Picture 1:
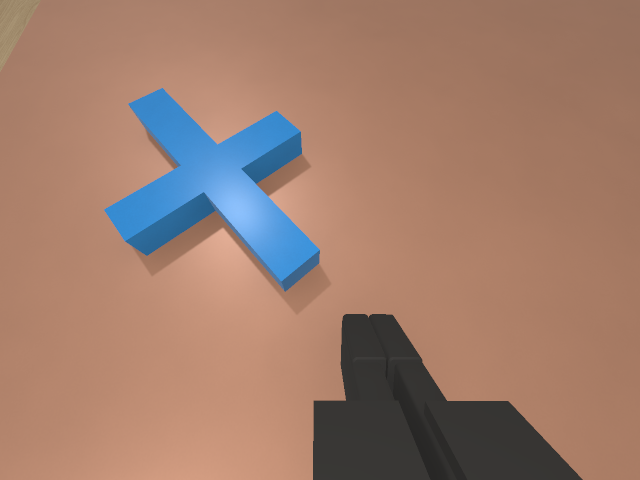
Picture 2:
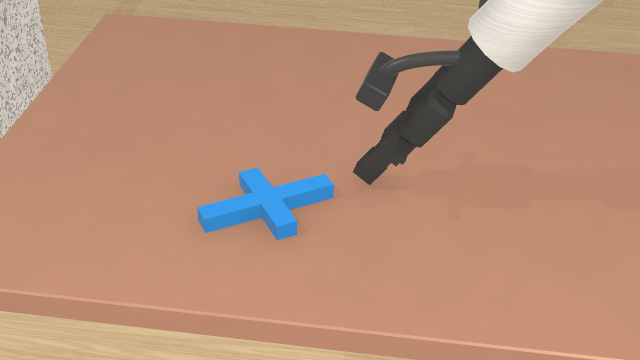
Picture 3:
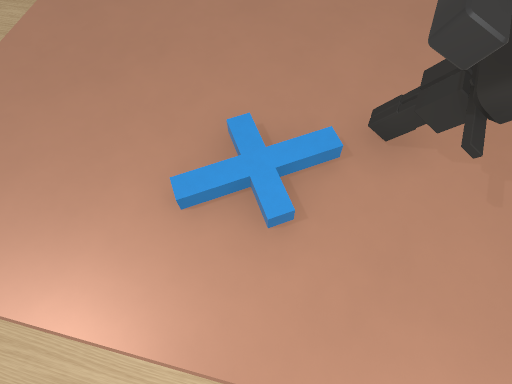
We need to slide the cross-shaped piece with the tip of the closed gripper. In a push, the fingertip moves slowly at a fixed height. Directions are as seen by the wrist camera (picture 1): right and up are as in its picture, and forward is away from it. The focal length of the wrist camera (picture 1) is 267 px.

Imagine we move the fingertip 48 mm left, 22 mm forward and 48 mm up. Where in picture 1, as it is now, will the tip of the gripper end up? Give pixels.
(262, 227)

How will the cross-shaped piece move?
It slides along with almost no turn.

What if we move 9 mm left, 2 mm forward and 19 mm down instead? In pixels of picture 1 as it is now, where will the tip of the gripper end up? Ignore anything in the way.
(343, 385)

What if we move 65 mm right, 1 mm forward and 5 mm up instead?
(522, 329)
